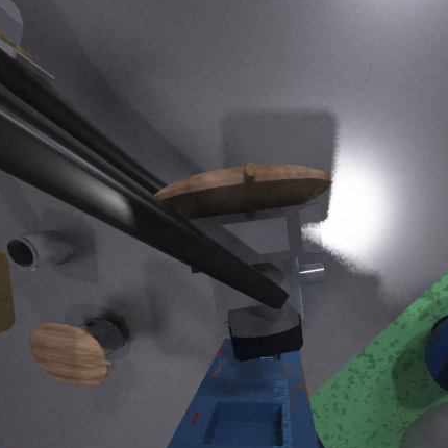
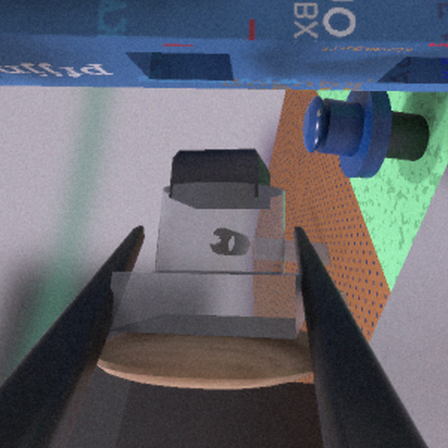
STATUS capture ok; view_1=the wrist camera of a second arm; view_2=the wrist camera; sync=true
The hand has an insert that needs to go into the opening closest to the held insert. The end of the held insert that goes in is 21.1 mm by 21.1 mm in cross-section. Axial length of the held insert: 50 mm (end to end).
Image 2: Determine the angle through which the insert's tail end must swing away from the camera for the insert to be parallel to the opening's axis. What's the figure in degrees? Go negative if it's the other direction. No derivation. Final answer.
+9
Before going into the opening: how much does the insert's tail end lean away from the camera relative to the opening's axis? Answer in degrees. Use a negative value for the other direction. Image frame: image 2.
-9
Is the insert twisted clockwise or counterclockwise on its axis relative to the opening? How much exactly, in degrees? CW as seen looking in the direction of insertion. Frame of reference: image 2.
Counterclockwise, 10 degrees
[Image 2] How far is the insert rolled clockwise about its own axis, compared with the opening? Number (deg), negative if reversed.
-10
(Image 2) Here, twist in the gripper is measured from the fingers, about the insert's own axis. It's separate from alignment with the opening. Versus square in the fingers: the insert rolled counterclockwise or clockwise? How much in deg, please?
Counterclockwise, 10 degrees
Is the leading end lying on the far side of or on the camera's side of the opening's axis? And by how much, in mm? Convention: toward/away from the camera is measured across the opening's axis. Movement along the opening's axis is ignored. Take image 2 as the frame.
Far side, 4.3 mm
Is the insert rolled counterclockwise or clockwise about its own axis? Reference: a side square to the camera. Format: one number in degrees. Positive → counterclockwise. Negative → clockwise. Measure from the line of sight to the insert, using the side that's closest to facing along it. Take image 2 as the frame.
+14
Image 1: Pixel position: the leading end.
(266, 345)
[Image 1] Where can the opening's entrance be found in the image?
(246, 421)
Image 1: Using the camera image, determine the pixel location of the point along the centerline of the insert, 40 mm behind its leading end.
(244, 215)
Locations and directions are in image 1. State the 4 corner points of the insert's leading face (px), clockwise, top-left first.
(236, 342), (287, 332), (299, 350), (239, 361)
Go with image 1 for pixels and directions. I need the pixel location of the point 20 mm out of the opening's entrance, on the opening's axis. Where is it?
(246, 365)
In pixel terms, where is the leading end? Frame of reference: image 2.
(225, 158)
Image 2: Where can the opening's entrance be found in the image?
(185, 67)
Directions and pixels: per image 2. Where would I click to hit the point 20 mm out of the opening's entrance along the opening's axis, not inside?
(182, 145)
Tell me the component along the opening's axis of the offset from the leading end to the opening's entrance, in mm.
22.9 mm
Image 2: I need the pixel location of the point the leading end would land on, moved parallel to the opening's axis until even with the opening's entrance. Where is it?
(227, 74)
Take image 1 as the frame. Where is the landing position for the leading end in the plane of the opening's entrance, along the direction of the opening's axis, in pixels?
(264, 404)
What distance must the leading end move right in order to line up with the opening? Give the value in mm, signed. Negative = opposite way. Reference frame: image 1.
-6.3
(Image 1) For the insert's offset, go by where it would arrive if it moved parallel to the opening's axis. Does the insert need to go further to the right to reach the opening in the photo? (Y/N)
N
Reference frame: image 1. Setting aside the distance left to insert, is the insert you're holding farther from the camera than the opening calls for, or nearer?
Farther
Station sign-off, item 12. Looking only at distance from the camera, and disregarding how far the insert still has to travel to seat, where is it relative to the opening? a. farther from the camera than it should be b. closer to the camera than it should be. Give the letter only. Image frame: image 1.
a
